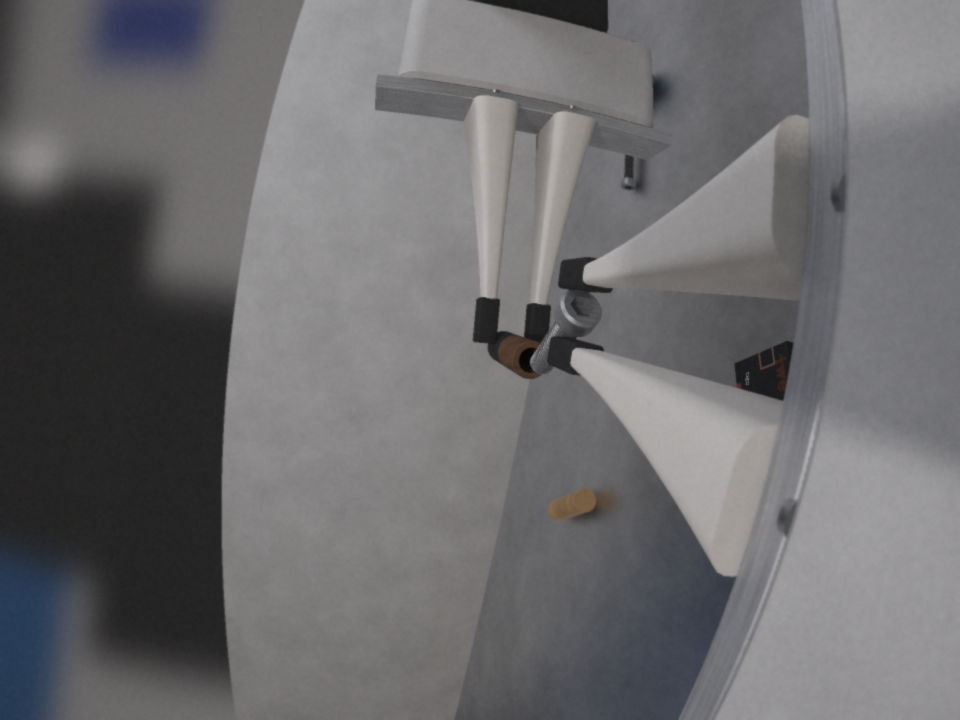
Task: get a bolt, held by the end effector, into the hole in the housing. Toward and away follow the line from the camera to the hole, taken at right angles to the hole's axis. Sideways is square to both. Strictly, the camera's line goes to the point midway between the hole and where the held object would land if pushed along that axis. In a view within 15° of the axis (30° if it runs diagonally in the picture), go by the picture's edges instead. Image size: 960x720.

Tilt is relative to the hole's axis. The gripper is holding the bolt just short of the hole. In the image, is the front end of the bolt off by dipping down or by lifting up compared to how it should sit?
down

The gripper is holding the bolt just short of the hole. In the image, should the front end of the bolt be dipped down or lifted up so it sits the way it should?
up

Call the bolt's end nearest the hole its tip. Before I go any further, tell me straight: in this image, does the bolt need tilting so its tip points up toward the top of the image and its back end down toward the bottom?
Yes
